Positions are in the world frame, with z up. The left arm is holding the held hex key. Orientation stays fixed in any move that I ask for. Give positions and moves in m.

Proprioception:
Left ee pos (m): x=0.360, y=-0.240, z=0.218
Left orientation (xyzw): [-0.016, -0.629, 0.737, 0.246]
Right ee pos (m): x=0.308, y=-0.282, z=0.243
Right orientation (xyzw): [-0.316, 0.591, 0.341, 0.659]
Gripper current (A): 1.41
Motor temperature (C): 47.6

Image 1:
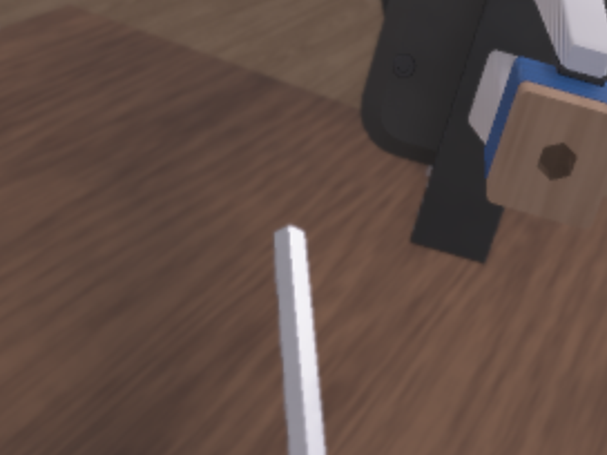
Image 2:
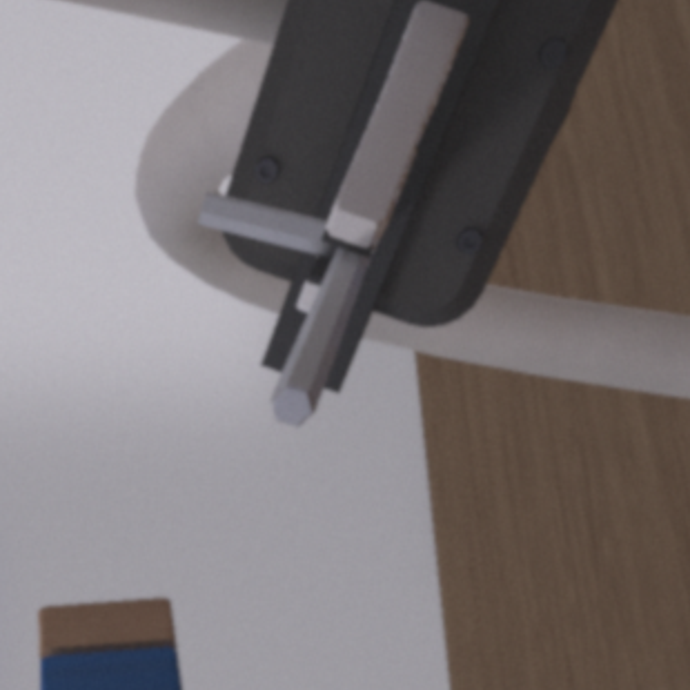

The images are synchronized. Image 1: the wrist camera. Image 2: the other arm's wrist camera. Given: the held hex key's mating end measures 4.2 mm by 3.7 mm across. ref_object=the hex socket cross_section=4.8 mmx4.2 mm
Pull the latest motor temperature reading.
47.6 C
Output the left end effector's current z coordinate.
0.218 m
